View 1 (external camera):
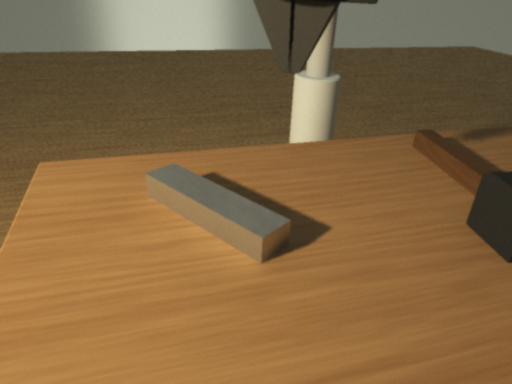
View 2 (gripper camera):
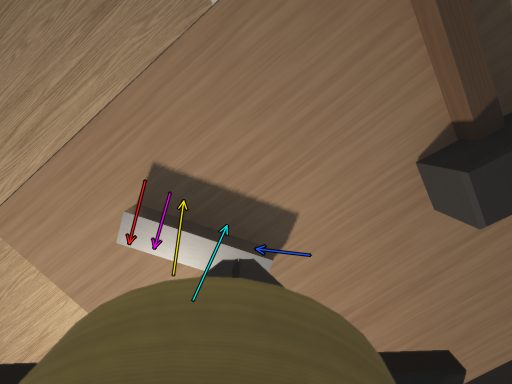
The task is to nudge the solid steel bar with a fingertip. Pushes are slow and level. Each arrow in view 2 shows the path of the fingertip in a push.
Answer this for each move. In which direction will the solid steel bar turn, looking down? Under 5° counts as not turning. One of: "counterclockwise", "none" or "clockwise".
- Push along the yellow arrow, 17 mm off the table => clockwise
